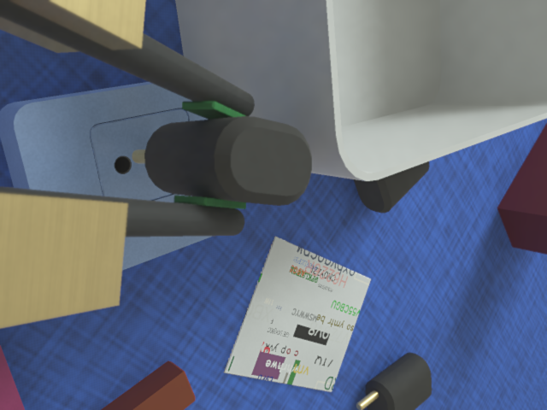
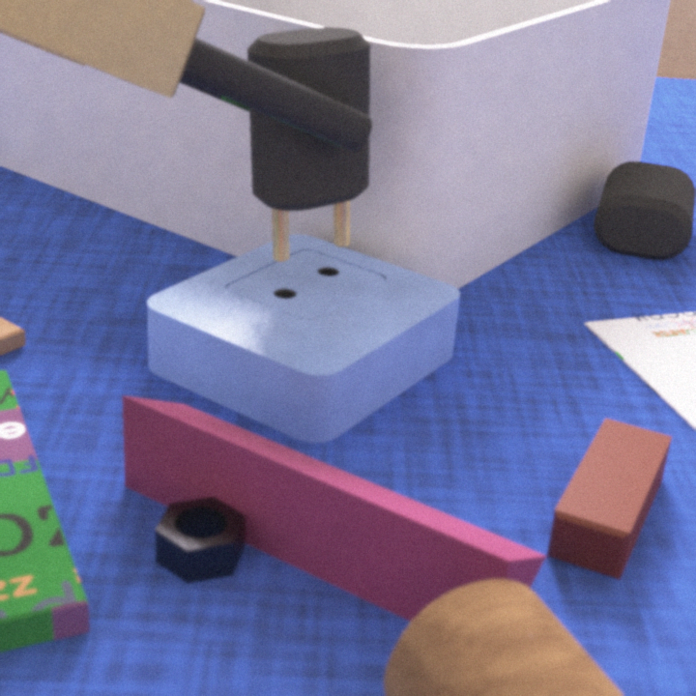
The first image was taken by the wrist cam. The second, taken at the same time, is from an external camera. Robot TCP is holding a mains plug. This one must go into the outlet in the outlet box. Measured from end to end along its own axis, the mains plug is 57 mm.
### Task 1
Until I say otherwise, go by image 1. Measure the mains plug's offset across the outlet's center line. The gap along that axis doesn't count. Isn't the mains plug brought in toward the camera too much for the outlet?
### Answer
No
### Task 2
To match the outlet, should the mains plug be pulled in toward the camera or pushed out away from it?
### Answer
Pulled in
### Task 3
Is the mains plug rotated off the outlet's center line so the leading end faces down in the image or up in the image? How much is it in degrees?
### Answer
Down, 4°
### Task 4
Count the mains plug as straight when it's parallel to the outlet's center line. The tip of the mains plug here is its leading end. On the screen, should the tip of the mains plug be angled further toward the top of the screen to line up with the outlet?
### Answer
Yes
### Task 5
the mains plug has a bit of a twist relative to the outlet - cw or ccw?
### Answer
cw
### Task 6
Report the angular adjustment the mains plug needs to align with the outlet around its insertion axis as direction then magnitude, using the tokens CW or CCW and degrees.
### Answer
CCW 20
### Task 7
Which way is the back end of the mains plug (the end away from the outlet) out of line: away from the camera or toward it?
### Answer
Toward it
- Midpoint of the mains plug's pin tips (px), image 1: [164, 160]
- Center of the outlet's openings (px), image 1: [148, 158]
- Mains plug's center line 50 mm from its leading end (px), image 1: [257, 162]
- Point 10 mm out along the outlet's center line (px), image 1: [163, 161]
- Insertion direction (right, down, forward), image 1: [-0.65, -0.15, 0.75]
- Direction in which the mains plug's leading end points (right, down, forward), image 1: [-0.64, -0.07, 0.77]
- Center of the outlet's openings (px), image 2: [307, 282]
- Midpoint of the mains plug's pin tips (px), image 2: [312, 252]
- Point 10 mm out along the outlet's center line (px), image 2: [309, 248]
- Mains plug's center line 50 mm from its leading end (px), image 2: [309, 62]
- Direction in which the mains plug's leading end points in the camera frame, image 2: [0.00, 0.91, 0.42]
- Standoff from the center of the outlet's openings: 8.4 mm
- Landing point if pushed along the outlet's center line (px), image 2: [310, 281]
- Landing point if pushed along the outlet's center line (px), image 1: [152, 158]
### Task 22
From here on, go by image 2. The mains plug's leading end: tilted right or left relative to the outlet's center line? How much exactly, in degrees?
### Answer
Right, 4°
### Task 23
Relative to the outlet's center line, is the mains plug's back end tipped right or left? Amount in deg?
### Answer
Left, 4°
